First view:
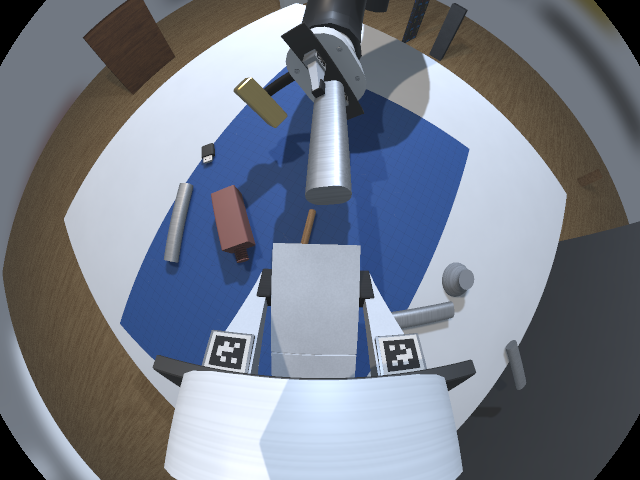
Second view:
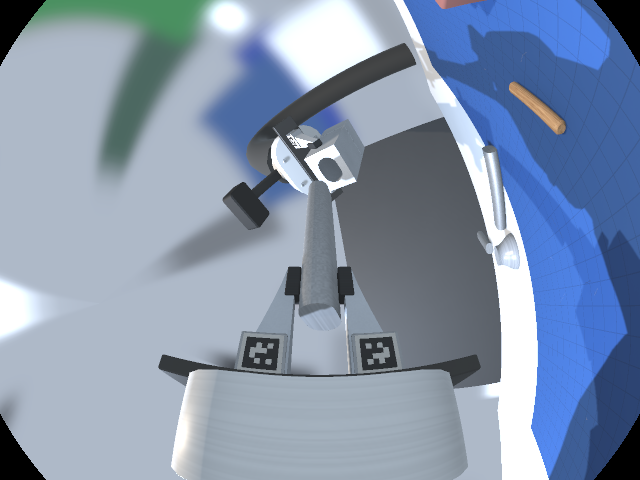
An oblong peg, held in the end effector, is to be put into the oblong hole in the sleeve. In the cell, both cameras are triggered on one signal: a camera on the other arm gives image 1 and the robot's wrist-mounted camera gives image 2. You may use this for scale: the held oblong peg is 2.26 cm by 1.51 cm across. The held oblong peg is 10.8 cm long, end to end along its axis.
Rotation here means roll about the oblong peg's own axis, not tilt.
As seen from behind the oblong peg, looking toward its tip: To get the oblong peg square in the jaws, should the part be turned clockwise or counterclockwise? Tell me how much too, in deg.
Clockwise, 19.1°
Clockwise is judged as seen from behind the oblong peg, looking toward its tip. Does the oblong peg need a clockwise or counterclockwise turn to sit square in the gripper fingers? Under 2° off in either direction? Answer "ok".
Clockwise
